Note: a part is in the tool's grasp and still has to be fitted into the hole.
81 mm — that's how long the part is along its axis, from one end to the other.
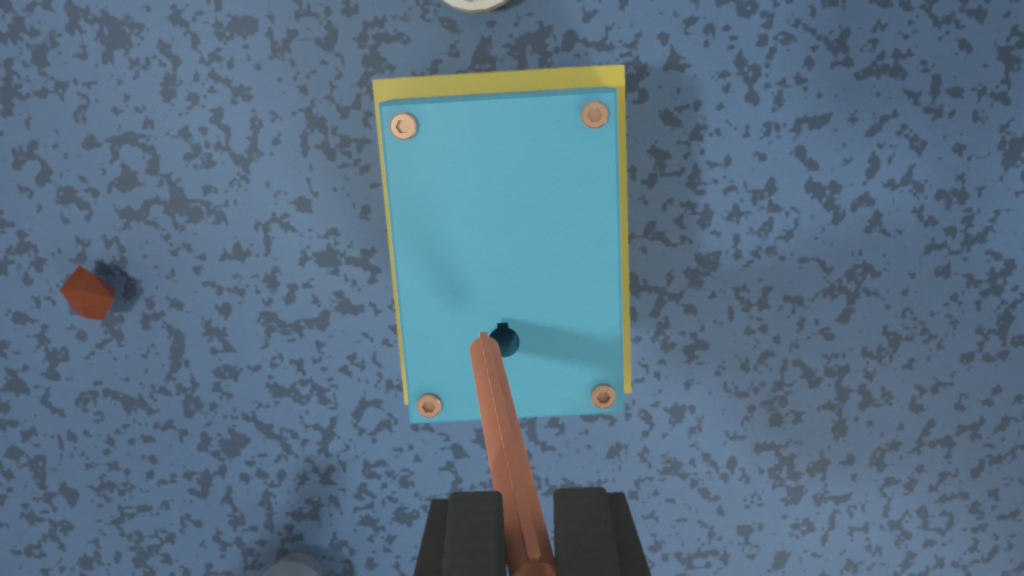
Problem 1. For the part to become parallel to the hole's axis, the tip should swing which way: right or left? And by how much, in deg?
right, 7.4°
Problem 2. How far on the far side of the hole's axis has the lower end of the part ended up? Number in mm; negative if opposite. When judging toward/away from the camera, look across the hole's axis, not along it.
-1.8
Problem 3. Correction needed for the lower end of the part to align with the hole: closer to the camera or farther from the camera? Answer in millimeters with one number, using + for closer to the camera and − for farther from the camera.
-1.8
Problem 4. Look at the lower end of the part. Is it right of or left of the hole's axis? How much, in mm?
left, 4.5 mm
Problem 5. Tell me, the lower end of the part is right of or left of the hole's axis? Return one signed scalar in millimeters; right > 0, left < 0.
-4.5
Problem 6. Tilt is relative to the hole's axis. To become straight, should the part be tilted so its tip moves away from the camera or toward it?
It should be tilted so its tip moves away from the camera.
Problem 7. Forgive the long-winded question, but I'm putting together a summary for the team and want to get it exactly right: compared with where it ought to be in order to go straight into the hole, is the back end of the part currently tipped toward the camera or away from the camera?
Away
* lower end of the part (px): (484, 349)
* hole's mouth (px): (503, 342)
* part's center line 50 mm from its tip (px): (509, 465)
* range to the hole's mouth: 20.2 cm
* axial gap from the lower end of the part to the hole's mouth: 11.5 mm
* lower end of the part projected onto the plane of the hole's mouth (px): (485, 333)
